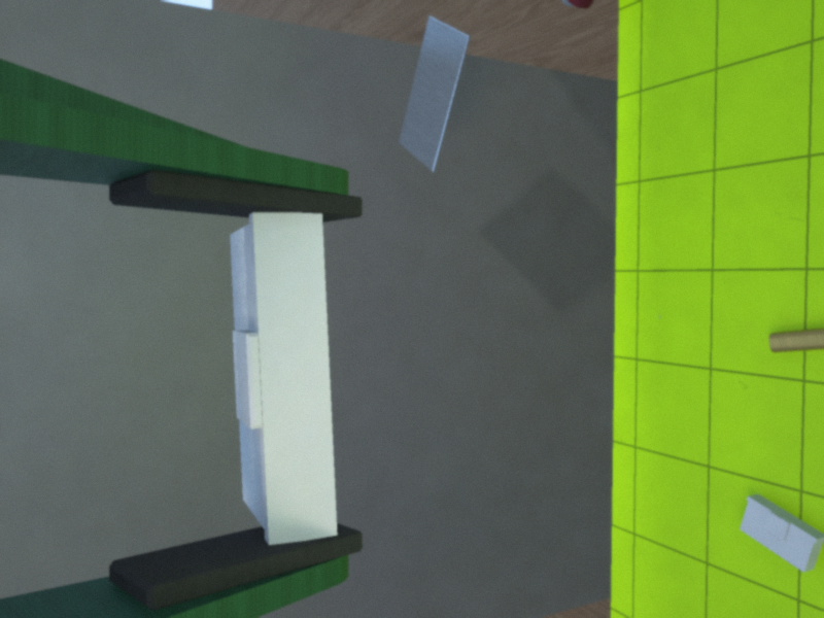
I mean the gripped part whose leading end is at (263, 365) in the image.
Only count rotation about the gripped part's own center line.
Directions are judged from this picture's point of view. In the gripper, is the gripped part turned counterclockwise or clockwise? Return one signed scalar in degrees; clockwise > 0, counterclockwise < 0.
-2.8

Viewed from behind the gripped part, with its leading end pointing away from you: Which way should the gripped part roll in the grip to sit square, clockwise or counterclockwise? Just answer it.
clockwise

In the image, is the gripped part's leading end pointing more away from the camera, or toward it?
away
